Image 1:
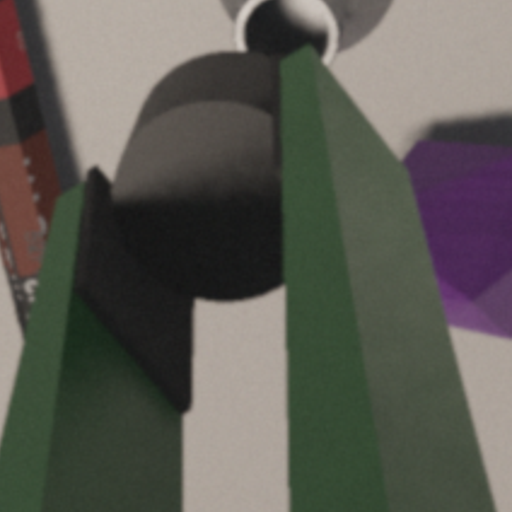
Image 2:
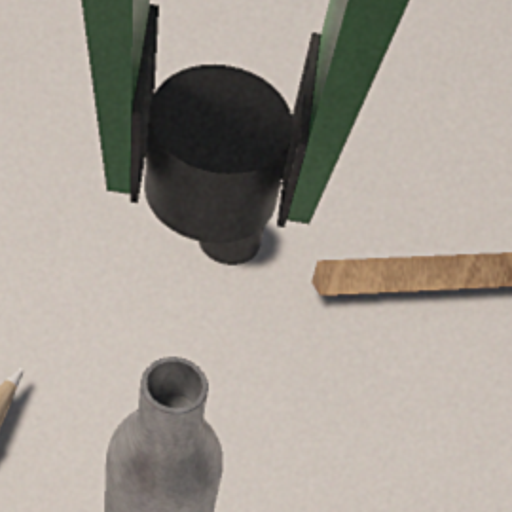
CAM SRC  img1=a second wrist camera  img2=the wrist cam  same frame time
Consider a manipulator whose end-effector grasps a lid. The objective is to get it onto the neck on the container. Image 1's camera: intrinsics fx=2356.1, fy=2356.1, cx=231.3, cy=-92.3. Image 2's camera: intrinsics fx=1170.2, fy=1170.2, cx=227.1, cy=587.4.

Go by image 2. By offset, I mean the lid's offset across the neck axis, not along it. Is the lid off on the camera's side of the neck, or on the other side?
the other side
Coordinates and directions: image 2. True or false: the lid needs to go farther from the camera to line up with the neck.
False
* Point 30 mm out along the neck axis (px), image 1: (252, 151)
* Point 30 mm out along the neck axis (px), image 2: (191, 250)
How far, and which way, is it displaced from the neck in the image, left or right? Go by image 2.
1.4 mm right
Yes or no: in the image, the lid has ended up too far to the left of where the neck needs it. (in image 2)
No
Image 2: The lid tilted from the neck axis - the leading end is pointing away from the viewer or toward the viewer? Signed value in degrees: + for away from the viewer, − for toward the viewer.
0
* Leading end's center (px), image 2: (210, 191)
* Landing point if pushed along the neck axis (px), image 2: (186, 368)
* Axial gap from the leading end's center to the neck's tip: 37.5 mm
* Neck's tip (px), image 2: (174, 384)
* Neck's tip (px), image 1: (286, 35)
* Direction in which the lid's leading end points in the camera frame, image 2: [-0.12, 0.40, 0.91]
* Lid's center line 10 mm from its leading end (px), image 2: (219, 129)
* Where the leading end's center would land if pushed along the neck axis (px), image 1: (280, 2)
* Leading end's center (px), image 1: (235, 145)
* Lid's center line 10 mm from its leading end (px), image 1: (221, 194)
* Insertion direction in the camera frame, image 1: [0.11, -0.27, 0.96]
